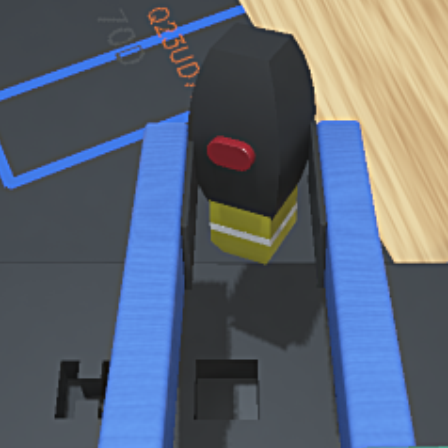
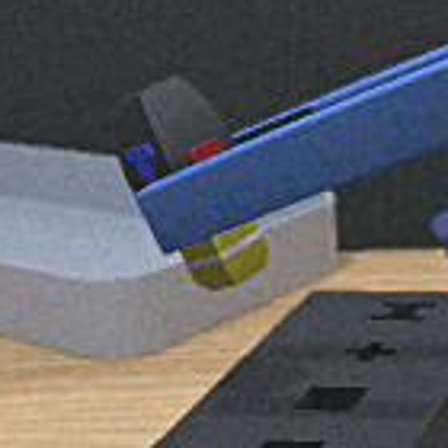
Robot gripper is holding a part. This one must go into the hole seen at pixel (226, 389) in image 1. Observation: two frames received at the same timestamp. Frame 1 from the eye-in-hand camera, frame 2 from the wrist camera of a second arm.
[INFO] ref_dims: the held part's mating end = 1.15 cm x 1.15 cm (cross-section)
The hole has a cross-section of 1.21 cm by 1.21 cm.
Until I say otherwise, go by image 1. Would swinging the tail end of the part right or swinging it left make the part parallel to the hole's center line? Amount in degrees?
2 degrees right

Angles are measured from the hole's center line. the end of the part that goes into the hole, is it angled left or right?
right

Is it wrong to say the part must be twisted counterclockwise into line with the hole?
No

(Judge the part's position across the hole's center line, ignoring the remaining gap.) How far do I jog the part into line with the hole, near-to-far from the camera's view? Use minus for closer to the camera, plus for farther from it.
-18.7 mm

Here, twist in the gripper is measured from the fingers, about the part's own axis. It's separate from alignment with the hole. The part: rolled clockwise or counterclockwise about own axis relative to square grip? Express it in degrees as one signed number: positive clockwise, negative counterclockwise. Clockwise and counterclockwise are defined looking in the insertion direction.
26

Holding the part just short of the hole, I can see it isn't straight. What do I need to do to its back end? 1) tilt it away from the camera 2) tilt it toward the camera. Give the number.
2

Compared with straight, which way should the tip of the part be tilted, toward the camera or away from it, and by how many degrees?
Away from the camera, 20°

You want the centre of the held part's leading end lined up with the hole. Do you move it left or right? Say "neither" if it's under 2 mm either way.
Left

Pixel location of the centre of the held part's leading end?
(254, 244)

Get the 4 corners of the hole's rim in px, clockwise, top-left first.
(195, 359), (258, 359), (258, 419), (194, 419)

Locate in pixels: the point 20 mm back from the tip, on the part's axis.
(253, 154)

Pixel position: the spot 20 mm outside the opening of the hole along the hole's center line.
(226, 345)

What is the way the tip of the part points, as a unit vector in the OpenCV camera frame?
[0.01, 0.81, 0.59]

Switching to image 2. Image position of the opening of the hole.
(330, 398)

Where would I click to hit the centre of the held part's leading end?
(238, 279)

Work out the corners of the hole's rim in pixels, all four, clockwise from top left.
(311, 386), (369, 387), (350, 411), (291, 409)

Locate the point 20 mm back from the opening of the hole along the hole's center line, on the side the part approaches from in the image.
(320, 301)

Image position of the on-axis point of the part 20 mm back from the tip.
(194, 189)

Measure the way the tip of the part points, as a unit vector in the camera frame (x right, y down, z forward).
[0.42, 0.83, 0.36]

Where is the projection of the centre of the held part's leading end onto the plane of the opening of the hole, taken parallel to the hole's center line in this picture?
(252, 386)

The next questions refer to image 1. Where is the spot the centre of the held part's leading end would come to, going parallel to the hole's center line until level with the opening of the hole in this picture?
(252, 301)

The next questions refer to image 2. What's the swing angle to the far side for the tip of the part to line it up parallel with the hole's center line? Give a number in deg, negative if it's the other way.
6

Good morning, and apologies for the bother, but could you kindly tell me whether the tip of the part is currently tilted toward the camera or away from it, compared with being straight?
Toward
